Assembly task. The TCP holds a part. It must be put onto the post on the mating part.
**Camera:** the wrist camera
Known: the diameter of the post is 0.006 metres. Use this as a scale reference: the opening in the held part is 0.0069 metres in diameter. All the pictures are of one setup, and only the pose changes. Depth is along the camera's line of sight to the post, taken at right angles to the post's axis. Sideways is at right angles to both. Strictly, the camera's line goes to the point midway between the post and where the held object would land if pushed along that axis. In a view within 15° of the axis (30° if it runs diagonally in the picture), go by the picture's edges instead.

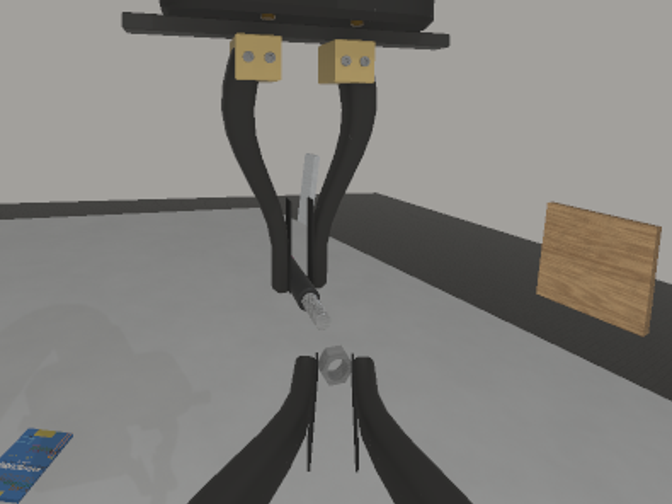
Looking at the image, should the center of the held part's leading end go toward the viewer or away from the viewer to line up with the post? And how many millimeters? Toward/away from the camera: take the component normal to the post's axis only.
toward, 7.2 mm
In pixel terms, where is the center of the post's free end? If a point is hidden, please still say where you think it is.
[323, 322]

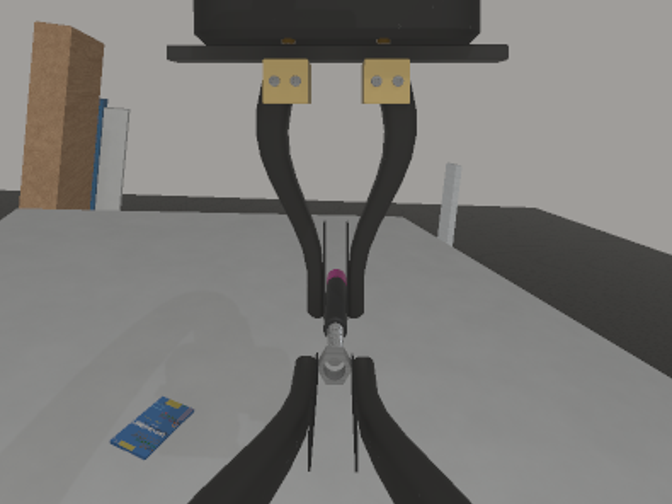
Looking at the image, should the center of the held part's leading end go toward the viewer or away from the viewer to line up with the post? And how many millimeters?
0.0 mm
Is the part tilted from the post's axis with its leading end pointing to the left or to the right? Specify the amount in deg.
0°
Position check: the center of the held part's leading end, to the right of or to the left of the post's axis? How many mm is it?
0.0 mm
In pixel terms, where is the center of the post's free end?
[334, 357]

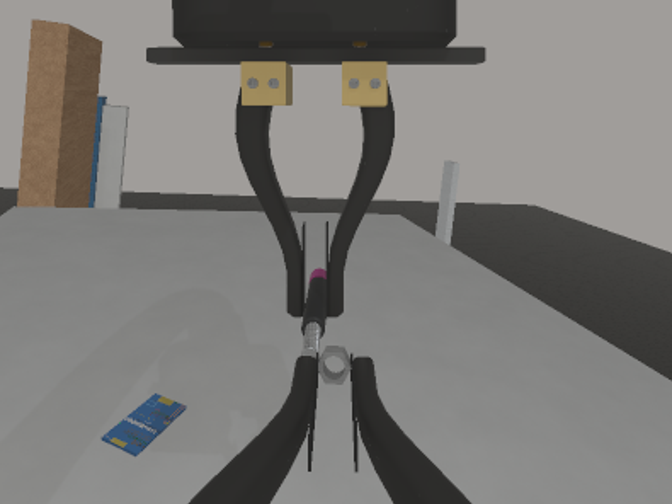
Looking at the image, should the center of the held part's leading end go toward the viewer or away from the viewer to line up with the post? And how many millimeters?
away, 1.2 mm
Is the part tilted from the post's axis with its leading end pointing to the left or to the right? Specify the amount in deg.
right, 6°
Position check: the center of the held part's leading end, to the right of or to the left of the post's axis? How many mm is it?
right, 8.5 mm
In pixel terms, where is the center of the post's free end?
[309, 356]
